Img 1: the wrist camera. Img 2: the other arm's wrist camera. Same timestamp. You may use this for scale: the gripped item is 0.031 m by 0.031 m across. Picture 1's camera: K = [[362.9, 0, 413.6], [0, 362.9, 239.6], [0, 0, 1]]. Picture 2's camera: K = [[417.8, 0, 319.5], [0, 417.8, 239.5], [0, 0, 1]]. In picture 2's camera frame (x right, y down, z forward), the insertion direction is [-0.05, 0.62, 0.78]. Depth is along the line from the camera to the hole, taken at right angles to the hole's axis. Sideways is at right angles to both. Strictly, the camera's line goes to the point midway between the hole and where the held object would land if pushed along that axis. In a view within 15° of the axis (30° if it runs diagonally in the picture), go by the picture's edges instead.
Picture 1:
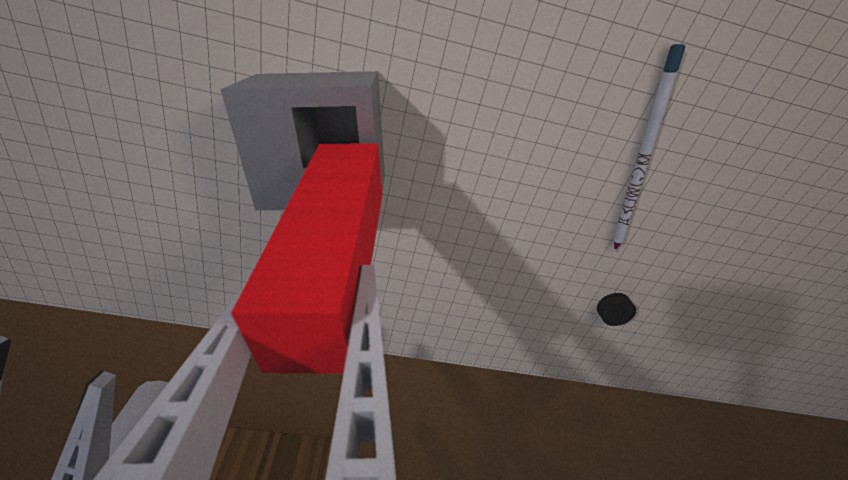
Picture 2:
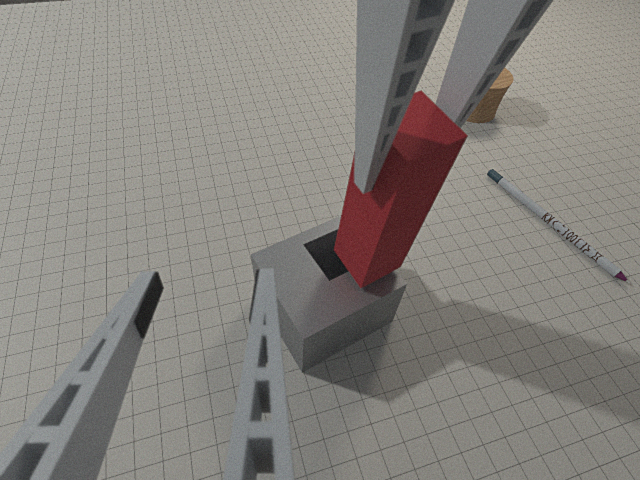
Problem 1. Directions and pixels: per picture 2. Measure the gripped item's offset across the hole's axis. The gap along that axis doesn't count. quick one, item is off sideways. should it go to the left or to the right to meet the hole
to the left

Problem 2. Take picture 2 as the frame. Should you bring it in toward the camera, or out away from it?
Out away from it

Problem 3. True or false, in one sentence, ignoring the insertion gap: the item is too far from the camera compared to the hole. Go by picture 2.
False, it is not too far from the camera.

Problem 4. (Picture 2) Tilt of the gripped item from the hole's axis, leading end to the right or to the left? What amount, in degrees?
left, 3°

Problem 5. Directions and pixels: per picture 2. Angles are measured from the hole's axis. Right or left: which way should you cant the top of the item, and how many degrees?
Left, 3 degrees

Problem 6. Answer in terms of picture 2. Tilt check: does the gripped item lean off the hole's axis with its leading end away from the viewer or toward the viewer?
away

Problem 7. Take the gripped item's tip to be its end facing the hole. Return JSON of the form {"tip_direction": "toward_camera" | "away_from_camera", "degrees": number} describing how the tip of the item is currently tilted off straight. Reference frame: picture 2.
{"tip_direction": "away_from_camera", "degrees": 6}
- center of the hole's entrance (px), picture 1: x=328, y=138
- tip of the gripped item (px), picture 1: x=352, y=170
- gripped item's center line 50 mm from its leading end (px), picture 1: x=335, y=224
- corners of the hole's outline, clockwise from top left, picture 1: x=291, y=107, x=355, y=105, x=361, y=167, x=303, y=168
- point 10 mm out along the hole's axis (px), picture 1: x=324, y=144
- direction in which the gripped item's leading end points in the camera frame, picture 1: [0.02, -0.63, 0.78]
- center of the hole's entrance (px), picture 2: x=337, y=252
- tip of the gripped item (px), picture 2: x=367, y=258
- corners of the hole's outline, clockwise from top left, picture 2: x=302, y=244, x=344, y=226, x=372, y=259, x=329, y=281
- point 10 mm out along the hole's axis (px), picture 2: x=338, y=242
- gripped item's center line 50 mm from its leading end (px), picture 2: x=383, y=212
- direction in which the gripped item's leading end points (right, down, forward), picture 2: [-0.08, 0.53, 0.85]
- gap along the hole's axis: 5 mm
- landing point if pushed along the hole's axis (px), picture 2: x=366, y=262
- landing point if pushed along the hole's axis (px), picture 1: x=353, y=167

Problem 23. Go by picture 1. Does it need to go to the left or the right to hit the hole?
left

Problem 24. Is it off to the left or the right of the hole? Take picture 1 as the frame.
right

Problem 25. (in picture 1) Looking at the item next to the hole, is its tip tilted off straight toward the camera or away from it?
Its tip is tilted off toward the camera.

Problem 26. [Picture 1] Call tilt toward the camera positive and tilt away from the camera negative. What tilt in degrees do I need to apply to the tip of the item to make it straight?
-7°
